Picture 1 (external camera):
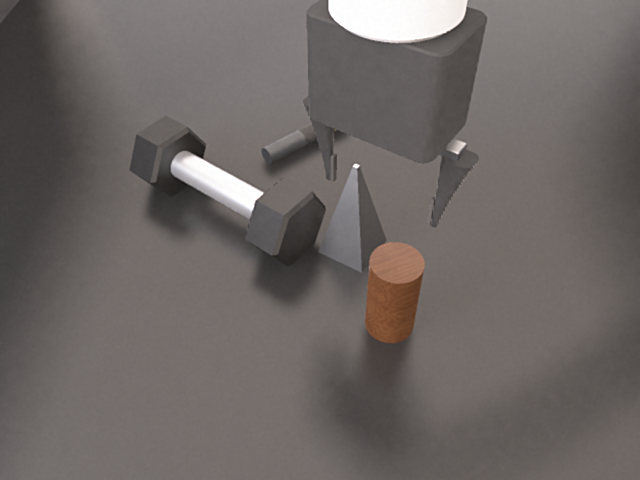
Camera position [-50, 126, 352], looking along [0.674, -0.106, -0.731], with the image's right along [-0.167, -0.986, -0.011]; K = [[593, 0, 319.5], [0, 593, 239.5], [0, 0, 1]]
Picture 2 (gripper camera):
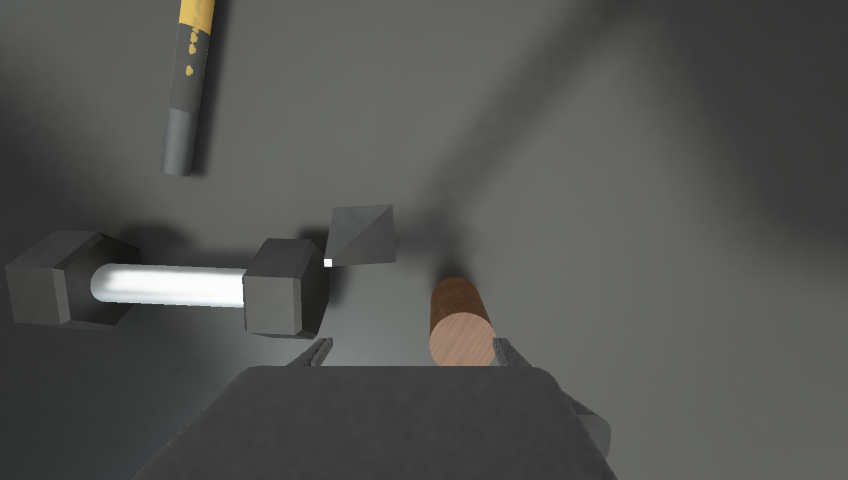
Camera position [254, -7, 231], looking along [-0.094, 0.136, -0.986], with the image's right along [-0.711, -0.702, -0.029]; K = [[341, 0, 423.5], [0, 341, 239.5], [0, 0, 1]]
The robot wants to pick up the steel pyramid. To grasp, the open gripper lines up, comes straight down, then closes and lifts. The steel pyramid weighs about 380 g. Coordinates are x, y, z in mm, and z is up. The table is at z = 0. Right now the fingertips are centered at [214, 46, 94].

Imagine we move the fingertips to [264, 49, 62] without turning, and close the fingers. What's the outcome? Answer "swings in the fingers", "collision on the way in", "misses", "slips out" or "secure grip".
secure grip

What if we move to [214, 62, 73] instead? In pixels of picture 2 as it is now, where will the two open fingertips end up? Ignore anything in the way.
[325, 341] and [462, 341]

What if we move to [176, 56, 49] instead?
[393, 360] and [511, 360]

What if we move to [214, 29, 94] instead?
[360, 314] and [522, 313]

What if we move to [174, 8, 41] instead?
[454, 302] and [573, 302]

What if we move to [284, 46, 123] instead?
[151, 238] and [356, 236]

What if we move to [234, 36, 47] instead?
[344, 266] and [466, 265]

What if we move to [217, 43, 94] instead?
[332, 331] and [492, 331]

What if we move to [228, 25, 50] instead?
[364, 261] and [489, 260]
